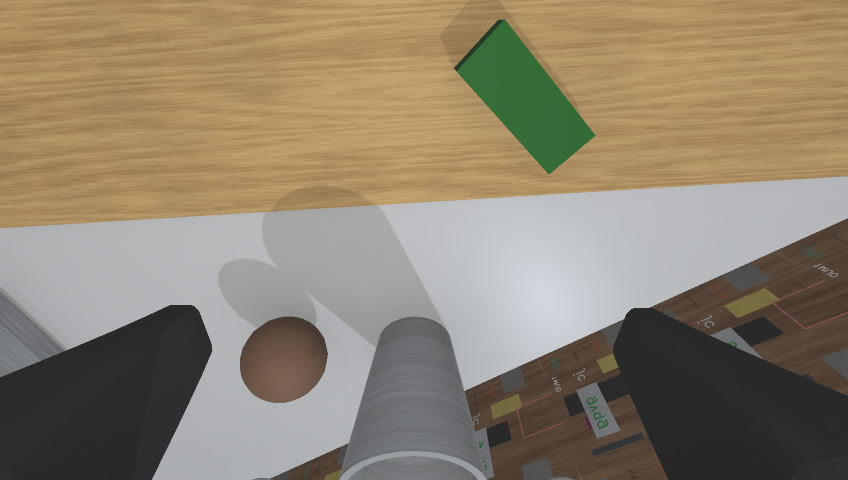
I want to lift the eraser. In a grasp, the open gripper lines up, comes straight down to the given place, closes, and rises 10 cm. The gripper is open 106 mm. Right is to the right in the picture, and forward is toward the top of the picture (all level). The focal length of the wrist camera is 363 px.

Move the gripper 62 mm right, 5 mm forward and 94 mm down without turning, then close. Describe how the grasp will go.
It slips out as the fingers close.

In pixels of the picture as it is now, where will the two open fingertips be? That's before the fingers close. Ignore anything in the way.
(434, 175) and (656, 179)

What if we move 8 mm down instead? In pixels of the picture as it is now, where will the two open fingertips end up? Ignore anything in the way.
(220, 307) and (606, 310)

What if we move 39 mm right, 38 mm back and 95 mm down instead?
(391, 252) and (588, 254)

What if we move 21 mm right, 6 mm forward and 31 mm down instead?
(314, 244) and (642, 248)
